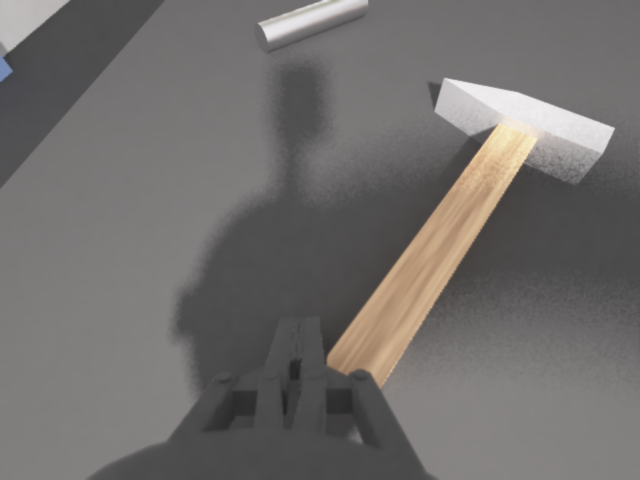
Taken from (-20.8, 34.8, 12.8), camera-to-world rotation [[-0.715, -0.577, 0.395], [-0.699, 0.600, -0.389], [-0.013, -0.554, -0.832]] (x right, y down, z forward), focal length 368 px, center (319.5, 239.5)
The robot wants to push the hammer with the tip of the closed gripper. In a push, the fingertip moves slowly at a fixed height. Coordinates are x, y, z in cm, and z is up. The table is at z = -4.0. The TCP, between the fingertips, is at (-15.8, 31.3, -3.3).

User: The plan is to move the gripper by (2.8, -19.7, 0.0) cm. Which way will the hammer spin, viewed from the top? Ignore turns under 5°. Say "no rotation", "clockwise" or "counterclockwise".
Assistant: clockwise
